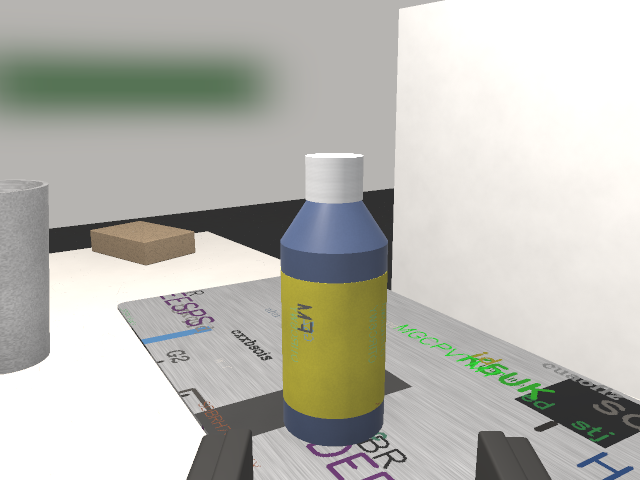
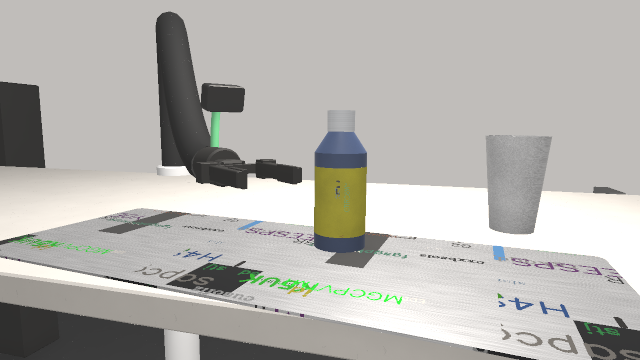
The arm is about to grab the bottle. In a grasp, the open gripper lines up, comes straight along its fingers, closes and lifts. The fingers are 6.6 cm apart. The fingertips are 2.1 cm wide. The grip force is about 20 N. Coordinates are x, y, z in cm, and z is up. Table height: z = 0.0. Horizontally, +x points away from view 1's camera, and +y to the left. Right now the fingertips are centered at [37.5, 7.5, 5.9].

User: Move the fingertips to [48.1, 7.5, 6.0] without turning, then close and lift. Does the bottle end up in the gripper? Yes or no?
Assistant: No

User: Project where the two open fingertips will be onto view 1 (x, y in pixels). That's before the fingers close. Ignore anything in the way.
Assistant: [278, 327] and [416, 327]

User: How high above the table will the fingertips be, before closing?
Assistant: 6.0 cm

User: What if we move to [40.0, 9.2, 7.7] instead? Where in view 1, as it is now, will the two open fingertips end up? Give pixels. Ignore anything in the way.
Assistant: [208, 370] and [406, 371]

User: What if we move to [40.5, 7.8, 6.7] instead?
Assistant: [253, 389] and [444, 391]

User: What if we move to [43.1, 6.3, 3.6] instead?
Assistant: [299, 427] and [463, 428]

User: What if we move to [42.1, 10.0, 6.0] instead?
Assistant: [199, 386] and [374, 387]

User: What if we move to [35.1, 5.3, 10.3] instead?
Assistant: [324, 359] and [600, 360]
